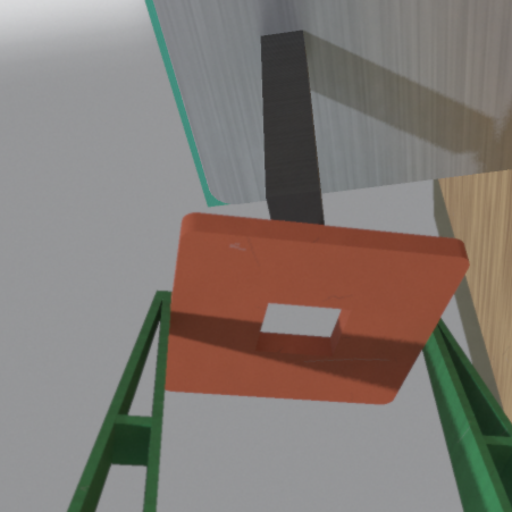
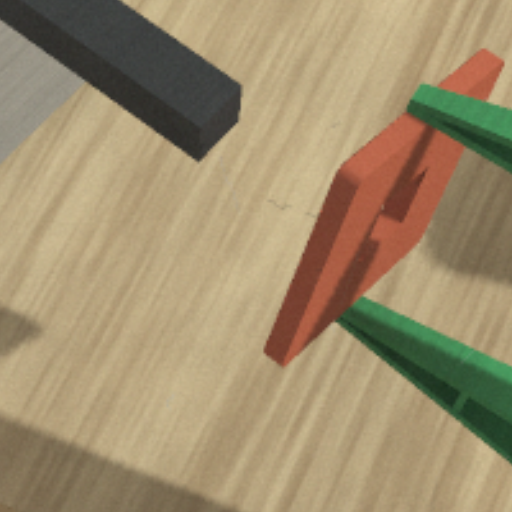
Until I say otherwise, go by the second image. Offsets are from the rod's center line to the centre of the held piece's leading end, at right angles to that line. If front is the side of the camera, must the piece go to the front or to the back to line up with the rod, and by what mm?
To the front, 2.3 mm.
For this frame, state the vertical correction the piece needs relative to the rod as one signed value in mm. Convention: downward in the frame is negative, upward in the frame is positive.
-4.4 mm
